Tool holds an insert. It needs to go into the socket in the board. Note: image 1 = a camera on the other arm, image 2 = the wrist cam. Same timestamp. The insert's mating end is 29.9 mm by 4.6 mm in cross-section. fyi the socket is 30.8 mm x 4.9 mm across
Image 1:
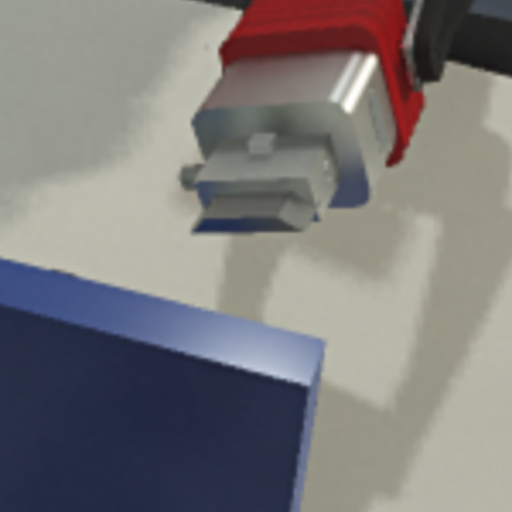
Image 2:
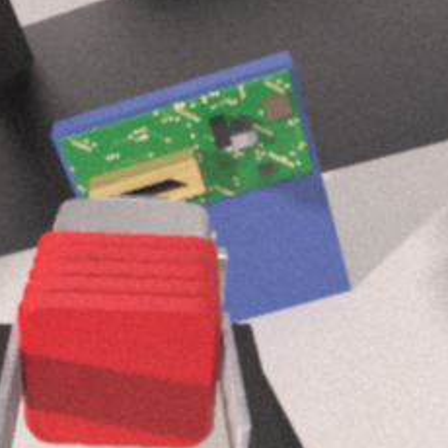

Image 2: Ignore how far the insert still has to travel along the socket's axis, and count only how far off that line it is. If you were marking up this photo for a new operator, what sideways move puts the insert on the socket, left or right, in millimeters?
Right, 3 mm

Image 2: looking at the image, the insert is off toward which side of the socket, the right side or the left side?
the left side

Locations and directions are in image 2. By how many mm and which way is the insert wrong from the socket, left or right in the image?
3 mm left

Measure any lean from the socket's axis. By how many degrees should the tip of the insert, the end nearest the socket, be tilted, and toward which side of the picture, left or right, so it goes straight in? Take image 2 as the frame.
2° to the left

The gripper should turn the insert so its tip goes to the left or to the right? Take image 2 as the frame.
So the tip goes to the left.

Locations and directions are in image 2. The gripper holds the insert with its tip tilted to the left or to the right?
The tip is tilted to the right.

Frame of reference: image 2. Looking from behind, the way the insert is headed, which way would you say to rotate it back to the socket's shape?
Counterclockwise.

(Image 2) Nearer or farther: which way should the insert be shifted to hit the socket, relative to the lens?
Farther
